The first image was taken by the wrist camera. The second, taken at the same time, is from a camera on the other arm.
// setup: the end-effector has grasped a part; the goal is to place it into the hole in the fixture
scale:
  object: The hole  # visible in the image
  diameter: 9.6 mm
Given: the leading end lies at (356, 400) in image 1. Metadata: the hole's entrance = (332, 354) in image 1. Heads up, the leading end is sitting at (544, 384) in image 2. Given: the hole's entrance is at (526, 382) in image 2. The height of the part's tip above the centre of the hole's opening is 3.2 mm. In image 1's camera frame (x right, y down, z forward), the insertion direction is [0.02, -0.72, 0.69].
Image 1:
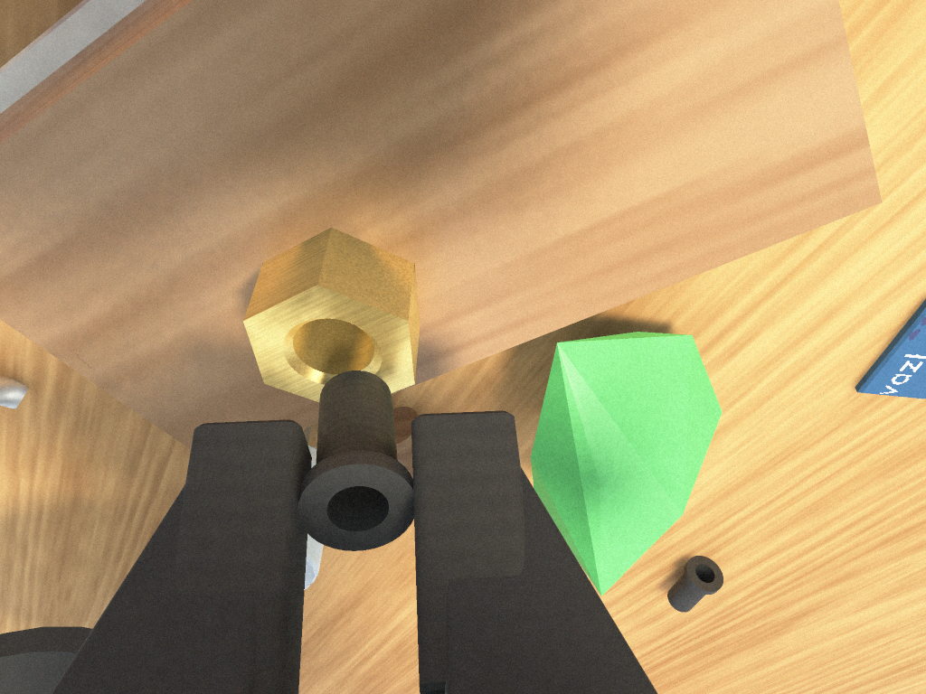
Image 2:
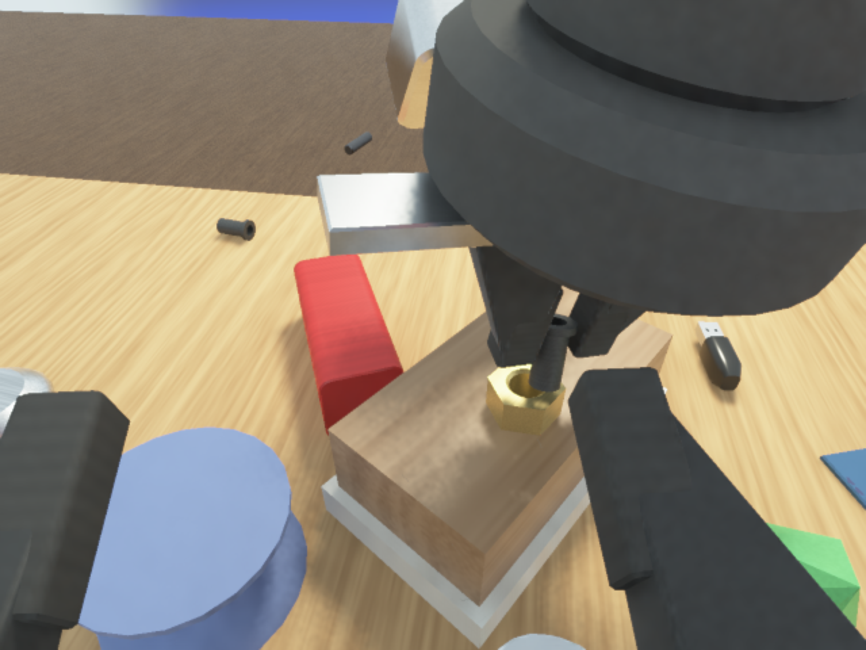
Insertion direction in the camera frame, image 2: [0.00, 0.78, 0.63]
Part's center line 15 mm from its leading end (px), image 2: (553, 332)
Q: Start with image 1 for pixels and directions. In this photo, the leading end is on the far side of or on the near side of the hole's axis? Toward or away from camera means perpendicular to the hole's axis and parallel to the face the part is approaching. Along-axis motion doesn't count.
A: Far side
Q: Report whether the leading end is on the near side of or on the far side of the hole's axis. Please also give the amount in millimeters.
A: Far side, 3.9 mm
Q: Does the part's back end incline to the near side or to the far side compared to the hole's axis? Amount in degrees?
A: Near side, 16 degrees
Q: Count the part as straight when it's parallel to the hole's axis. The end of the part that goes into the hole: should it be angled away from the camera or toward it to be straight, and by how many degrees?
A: Toward the camera, 16°
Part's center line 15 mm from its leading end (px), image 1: (357, 486)
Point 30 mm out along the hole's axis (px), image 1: (282, 601)
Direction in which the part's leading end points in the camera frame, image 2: [-0.08, 0.92, 0.38]
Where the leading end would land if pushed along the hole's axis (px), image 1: (359, 380)
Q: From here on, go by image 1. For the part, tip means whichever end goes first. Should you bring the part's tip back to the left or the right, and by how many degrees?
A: The right, 5°
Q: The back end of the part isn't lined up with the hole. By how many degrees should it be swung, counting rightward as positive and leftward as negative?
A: -5°
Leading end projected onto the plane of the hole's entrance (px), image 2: (542, 392)
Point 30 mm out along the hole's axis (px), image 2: (539, 294)
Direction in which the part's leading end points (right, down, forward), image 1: [-0.14, -0.52, 0.84]
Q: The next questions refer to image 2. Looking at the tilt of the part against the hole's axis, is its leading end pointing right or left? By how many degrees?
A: 0 degrees
